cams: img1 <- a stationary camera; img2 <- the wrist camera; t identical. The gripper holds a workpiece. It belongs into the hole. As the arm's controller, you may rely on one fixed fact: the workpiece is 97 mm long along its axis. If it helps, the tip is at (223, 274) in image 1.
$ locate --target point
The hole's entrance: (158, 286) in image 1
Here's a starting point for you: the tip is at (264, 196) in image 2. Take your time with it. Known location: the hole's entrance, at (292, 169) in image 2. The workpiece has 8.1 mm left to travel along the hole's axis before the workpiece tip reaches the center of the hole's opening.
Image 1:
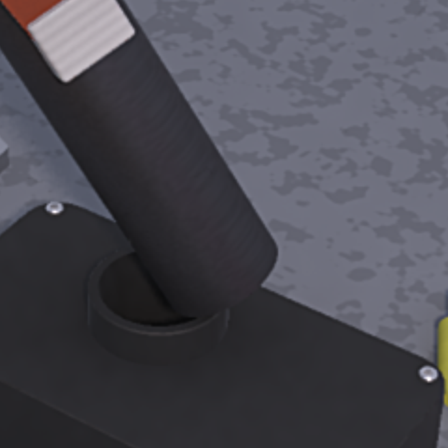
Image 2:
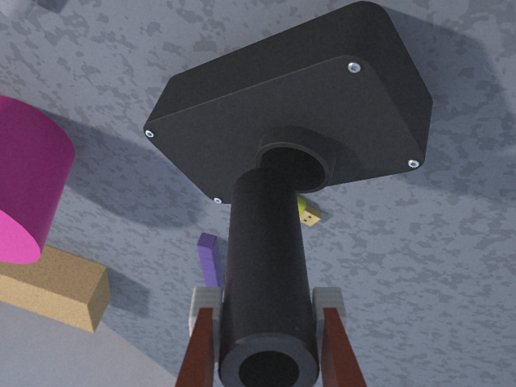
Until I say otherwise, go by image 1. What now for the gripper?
Tilt the workpiece's back end 30° to the right and 4° toward the viewer, pivoting on its tip. Move the workpiece 15 mm to the left and 4 mm away from the viewer. Then push it straight in.
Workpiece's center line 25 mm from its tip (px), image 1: (170, 191)
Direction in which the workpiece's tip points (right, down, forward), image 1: [0.49, 0.75, 0.44]
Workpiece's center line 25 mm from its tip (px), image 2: (265, 228)
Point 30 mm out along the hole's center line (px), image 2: (273, 229)
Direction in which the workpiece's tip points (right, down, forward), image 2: [-0.01, -0.49, 0.87]
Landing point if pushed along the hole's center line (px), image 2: (269, 181)
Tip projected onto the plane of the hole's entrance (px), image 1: (222, 301)
